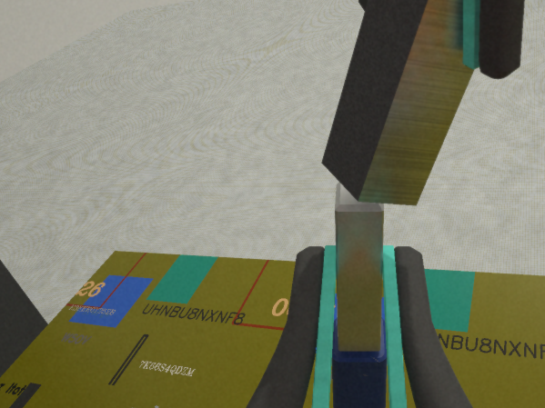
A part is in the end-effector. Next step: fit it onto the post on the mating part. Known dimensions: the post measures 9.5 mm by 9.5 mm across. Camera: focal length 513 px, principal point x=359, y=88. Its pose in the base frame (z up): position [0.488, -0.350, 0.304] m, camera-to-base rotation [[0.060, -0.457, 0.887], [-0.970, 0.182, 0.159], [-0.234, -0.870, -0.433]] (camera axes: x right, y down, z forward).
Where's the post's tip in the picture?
x=359, y=192

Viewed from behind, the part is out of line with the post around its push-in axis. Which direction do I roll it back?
Clockwise

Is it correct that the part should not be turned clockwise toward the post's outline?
No

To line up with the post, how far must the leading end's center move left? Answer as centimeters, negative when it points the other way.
0.34

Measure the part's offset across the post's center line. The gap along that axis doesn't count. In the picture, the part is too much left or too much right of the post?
Too much right

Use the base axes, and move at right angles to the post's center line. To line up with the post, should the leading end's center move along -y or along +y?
+y

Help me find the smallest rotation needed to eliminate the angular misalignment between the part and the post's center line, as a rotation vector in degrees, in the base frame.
[-15, 5, 2]

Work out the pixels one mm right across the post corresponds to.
5.0

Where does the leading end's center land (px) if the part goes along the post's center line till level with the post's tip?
x=376, y=192

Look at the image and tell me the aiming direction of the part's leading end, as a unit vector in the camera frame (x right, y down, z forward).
[-0.25, 0.84, 0.49]

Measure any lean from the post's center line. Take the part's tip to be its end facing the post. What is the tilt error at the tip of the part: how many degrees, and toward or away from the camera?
5.7° away from the camera

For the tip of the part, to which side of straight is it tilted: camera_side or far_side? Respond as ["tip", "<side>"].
["tip", "far_side"]

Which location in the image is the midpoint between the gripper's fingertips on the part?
x=426, y=38

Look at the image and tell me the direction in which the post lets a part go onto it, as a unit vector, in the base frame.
[-0.05, 0.23, -0.97]

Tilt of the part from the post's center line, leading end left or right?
Left

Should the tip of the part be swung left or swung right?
It should be swung right.

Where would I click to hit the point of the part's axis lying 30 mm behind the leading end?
x=425, y=32

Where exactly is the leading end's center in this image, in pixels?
x=376, y=169

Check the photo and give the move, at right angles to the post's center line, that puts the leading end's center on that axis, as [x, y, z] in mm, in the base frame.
[-0.3, 3.3, 0.8]

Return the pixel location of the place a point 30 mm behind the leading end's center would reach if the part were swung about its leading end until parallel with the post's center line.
x=379, y=20
